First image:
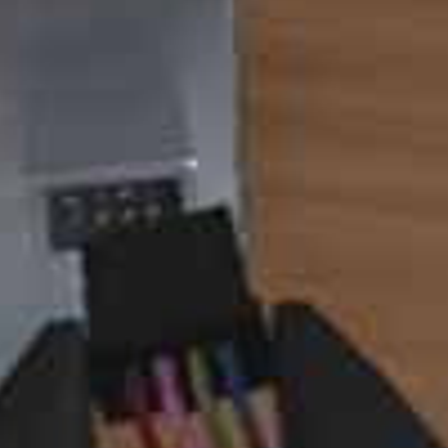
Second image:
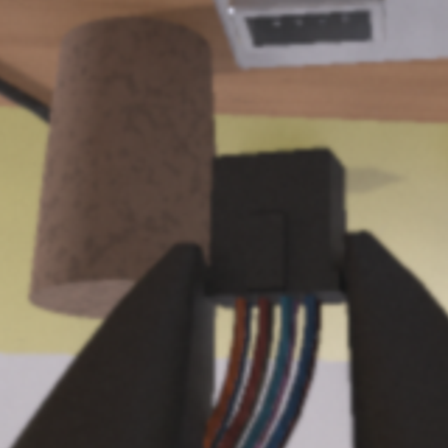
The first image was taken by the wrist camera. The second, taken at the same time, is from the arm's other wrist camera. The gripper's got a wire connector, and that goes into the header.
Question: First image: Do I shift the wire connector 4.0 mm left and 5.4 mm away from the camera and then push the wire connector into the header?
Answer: Not yet. Swing the wire connector's back end 2 degrees away from the camera, pivoting on its leading end. Turn it 9 degrees clockwise, as seen from its back end. Then make that move, and push it straight in.
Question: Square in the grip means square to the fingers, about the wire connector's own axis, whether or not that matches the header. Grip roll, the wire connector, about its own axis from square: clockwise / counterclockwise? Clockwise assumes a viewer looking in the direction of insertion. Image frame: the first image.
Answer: counterclockwise
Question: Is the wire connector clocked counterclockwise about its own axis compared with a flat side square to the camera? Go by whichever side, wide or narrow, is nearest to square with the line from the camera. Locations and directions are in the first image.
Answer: yes
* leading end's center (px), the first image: (163,252)
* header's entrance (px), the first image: (114,215)
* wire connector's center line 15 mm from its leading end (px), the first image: (181,369)
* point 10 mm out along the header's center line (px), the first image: (120,283)
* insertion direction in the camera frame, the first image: [-0.10, -0.74, 0.67]
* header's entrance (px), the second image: (310,29)
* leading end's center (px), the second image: (279,159)
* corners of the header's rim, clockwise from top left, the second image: (243,16), (370,9), (373,40), (253,47)
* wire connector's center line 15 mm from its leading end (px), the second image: (278,298)
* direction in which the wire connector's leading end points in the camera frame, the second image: [0.01, -0.94, 0.34]
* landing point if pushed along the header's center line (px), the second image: (278,51)
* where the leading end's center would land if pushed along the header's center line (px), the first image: (152,165)
